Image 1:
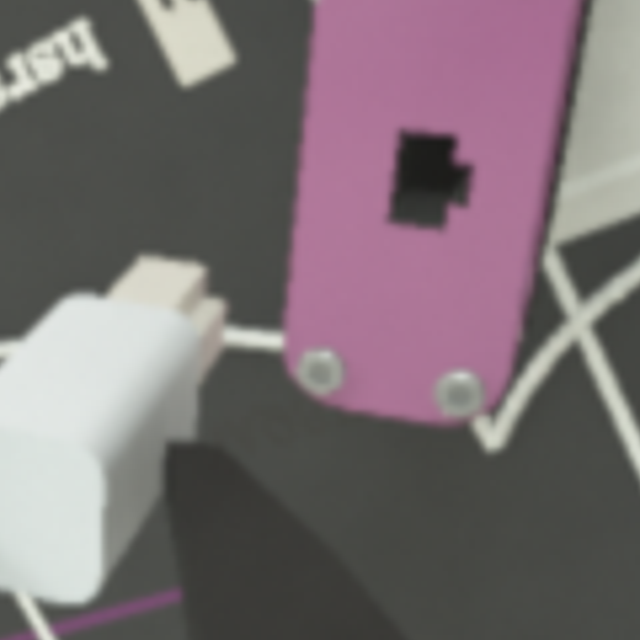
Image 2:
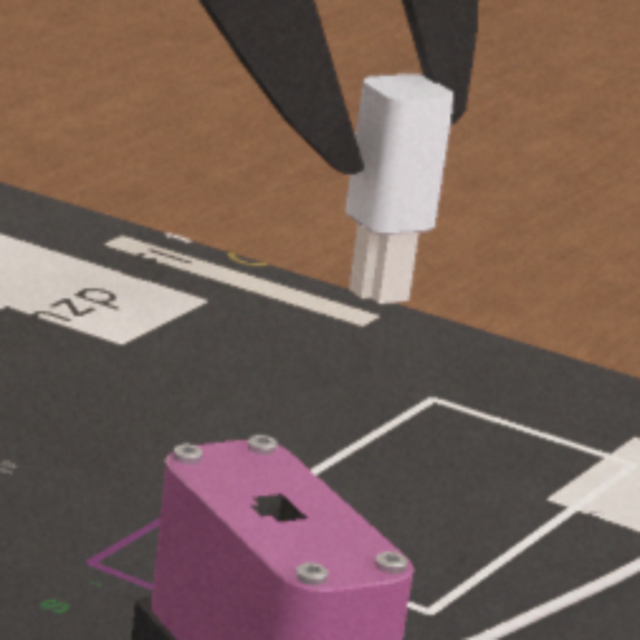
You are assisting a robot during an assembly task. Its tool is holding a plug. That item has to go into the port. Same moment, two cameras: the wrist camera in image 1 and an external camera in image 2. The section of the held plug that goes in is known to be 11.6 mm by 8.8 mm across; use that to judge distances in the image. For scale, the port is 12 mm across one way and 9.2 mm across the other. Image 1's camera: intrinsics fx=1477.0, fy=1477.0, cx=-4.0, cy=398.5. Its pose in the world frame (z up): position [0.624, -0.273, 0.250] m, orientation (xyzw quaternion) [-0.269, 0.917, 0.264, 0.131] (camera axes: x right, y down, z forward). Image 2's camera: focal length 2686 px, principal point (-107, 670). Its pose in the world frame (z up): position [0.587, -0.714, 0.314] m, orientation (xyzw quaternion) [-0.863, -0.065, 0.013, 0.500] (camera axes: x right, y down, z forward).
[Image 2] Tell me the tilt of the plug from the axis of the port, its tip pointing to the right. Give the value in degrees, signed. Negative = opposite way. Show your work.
Tip at (379, 292)
30 mm back along its center line: (399, 147)
If it were straight, that would be at (399, 147)
The difference has a component of 0.0 px to the right
At about 5.23 px/mm, that's 0.0 / 5.23 = 0.0 mm
Its back end leans asin(0.0 / 30) = 0° that way
Answer: 0

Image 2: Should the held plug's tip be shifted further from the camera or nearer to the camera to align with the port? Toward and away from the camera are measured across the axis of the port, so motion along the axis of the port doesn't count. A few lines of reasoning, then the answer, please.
Image 2: tip at (379, 292), port at (280, 507)
Image 1: tip at (171, 314), port at (422, 180)
Let g be the gap along the axis, d the offset away from image 2's camera, and s the offset to the right in image 2
s ≈ 13.9 mm
In image 2 it looks 44.8 mm out along the axis: 0.9 g + 0.44 d - 0.01 s = 44.8
In image 1 it looks 21.9 mm out along the axis: 0.32 g + 0.92 d - 0.22 s = 21.9
Solving: g = 44.2 mm, d = 11.8 mm
Answer: Nearer

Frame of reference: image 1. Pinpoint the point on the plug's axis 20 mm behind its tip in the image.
(108, 396)

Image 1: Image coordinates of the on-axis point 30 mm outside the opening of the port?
(380, 265)

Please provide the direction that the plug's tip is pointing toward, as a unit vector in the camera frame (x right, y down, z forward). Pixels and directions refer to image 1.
[0.38, -0.41, 0.83]

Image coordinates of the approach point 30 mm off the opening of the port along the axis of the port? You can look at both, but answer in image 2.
(297, 372)

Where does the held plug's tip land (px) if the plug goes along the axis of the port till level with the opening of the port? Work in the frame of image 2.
(351, 491)

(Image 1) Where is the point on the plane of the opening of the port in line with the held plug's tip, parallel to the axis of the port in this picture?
(272, 185)
